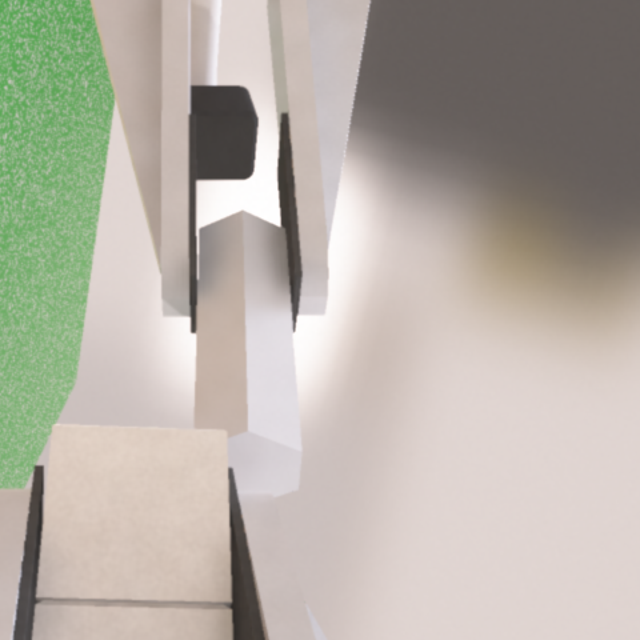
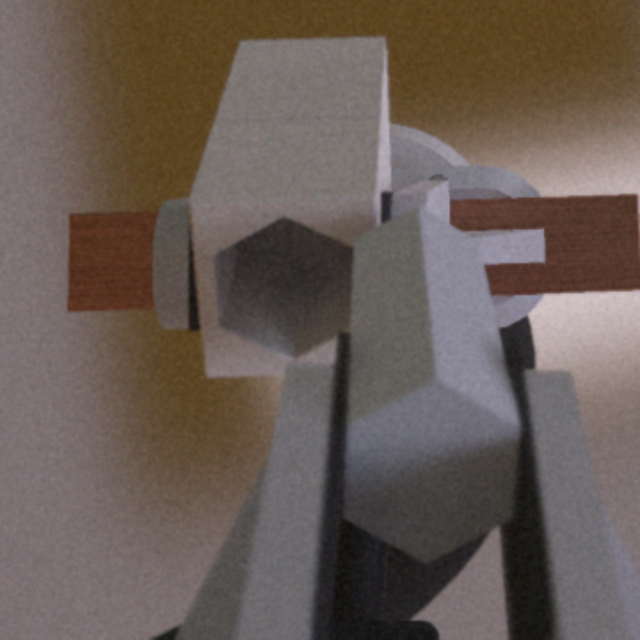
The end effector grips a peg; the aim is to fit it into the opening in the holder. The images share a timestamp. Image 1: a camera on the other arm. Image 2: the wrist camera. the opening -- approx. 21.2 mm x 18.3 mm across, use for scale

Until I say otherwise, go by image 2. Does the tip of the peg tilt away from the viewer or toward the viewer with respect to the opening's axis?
Away

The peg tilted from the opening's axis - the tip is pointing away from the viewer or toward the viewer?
Away

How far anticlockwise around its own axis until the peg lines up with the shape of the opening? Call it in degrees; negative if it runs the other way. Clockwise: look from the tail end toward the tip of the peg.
5

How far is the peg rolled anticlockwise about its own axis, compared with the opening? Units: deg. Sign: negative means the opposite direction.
-5

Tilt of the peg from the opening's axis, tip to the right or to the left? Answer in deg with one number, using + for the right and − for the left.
-1

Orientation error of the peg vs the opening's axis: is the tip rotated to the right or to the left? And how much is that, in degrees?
Left, 1°

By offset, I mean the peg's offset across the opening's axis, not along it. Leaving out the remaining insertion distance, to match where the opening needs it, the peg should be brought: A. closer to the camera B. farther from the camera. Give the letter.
B

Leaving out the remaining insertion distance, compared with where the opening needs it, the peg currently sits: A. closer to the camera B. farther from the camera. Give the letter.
A
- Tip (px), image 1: [246, 470]
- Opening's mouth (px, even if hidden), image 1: [136, 469]
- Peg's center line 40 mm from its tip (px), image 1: [242, 283]
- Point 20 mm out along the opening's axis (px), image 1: [140, 351]
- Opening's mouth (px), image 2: [288, 289]
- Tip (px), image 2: [414, 274]
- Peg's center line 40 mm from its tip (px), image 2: [427, 422]
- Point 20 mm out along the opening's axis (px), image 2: [273, 384]
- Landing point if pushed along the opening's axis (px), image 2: [414, 266]
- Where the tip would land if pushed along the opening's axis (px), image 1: [247, 481]

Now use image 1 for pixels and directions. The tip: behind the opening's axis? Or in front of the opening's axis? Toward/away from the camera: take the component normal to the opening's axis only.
Behind

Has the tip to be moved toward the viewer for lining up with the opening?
Yes

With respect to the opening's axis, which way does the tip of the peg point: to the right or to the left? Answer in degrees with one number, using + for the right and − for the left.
-1

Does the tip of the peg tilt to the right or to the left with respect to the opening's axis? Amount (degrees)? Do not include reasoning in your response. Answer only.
Left, 1°
